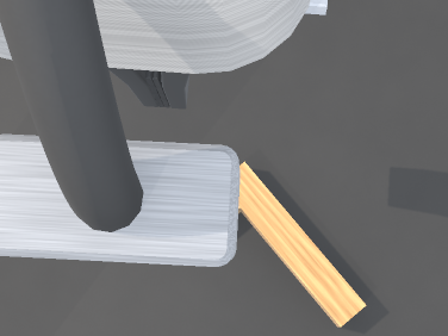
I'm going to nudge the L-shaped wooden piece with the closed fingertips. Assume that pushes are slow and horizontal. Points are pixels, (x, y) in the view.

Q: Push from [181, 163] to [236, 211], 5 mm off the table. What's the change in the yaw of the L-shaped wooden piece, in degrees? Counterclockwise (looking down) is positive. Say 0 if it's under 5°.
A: 0
